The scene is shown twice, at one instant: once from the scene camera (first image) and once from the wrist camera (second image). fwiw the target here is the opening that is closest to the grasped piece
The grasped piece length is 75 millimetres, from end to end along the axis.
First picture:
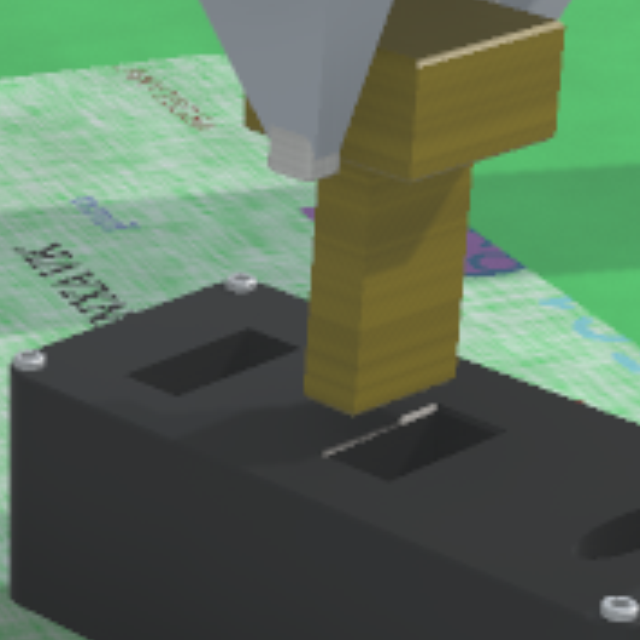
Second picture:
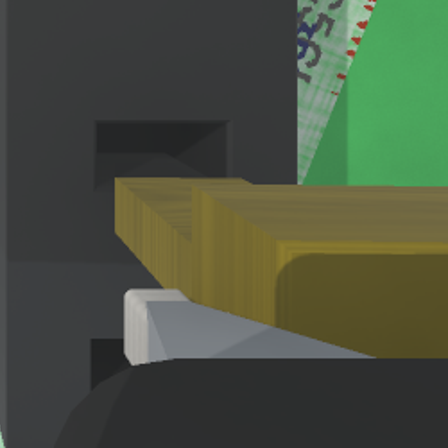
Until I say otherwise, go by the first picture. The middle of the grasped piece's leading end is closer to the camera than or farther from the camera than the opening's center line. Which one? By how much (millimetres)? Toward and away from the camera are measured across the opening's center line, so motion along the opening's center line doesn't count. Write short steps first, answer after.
The first picture: leading end at (379, 391), opening at (413, 441)
The second picture: leading end at (175, 203), opening at (163, 156)
Let g be the gap along the axis, d the offset away from the first picture's camera, and s the offset to the right in the first picture
s ≈ -6.9 mm
In the first picture it looks 9.3 mm out along the axis: 0.91 g + 0.41 d = 9.3
In the second picture it looks 8.2 mm across the axis (down is positive): 0.94 d - 0.34 s = 8.2
Solving: g = 7.4 mm, d = 6.2 mm
Answer: Farther, 6.2 mm
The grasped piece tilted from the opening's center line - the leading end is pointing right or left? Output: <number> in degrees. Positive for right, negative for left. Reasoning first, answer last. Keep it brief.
Leading end at (379, 391)
50 mm back along its center line: (397, 145)
If it were straight, that would be at (391, 147)
The difference has a component of 5.8 px right
At about 5.36 px/mm, that's 5.8 / 5.36 = 1.1 mm
Its rear end leans asin(1.1 / 50) = 1° that way, so its leading end points left
Answer: -1
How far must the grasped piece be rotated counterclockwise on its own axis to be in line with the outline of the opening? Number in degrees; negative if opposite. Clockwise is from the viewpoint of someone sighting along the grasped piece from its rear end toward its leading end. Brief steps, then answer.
Across its leading end, its midline runs from (358, 383) to (400, 399)
Matched to the opening, that would run from (358, 383) to (400, 399)
So it's rolled about 0°
Answer: 0
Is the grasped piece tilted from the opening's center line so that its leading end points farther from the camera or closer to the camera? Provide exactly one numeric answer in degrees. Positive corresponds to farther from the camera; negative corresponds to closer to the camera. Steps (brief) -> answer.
Leading end at (379, 391)
50 mm back along its center line: (397, 145)
If it were straight, that would be at (391, 147)
The difference has a component of 2.1 px farther from the camera
At about 1.78 px/mm, that's 2.1 / 1.78 = 1.2 mm
Its rear end leans asin(1.2 / 50) = 1° that way, so its leading end points closer to the camera
Answer: -1
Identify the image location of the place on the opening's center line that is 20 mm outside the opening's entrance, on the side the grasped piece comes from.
(418, 345)
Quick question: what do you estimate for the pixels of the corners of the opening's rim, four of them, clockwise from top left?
(324, 452), (436, 405), (500, 430), (388, 478)
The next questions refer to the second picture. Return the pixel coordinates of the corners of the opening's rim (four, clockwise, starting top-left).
(97, 123), (228, 123), (228, 188), (97, 188)
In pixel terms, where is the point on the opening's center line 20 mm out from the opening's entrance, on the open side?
(204, 180)
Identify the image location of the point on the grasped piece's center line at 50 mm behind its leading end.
(318, 312)
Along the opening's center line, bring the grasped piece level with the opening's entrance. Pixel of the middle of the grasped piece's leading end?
(161, 193)
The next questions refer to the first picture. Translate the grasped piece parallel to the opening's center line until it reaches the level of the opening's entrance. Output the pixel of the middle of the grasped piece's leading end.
(377, 426)
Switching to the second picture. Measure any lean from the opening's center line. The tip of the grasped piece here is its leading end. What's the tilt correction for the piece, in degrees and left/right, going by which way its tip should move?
2° left
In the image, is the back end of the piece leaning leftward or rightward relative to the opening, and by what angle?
Leftward, 2°
